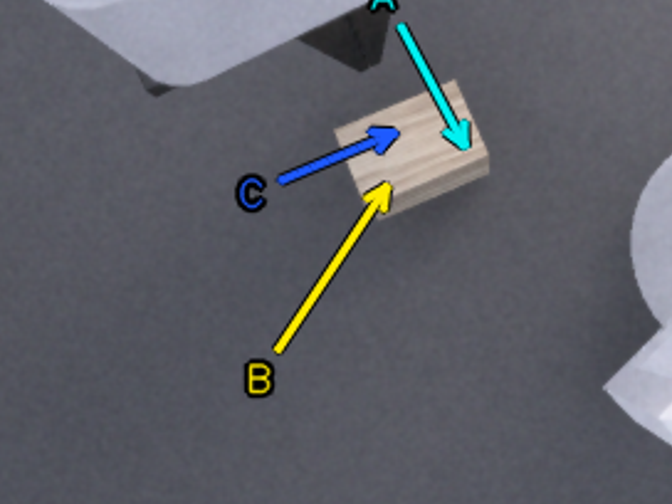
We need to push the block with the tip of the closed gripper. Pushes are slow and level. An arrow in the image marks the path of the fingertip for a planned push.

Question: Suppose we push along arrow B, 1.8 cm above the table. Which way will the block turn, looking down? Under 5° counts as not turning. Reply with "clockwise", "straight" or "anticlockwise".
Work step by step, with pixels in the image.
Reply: The push goes from (278, 349) to (386, 187).
In the image, it goes mostly up.
The center of mass is at (415, 153). Projected to the push's height, it's at (414, 149).
The push's line passes through the center of mass.
Pushing up, through the center of mass, slides it with almost no turn.
Answer: straight
